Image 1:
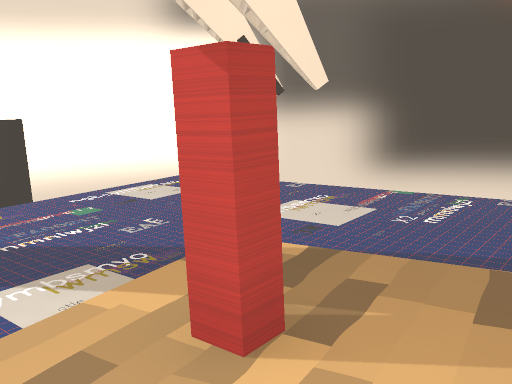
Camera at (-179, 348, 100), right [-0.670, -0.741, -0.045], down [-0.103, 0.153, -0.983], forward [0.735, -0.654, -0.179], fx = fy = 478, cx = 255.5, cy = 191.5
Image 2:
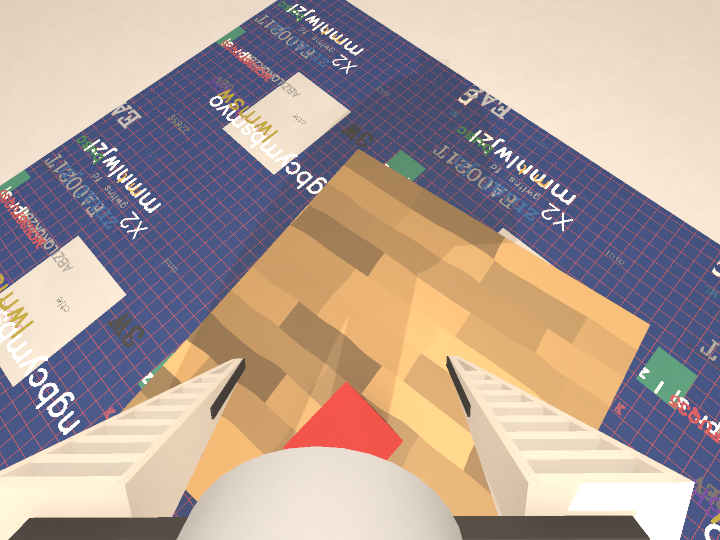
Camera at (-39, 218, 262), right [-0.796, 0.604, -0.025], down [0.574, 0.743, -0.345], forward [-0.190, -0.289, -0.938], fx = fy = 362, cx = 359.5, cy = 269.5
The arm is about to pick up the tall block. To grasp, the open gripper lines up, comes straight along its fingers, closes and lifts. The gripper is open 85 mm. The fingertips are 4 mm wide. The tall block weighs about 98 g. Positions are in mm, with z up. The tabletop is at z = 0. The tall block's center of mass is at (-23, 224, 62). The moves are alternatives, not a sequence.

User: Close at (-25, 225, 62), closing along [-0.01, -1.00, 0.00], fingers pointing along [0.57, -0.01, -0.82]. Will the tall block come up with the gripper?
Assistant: Yes.

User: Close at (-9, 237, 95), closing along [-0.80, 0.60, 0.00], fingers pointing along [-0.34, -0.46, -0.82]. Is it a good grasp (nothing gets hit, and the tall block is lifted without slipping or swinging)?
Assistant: No

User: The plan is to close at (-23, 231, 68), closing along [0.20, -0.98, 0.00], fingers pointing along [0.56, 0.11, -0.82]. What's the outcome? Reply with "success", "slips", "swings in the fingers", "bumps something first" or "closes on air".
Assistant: success
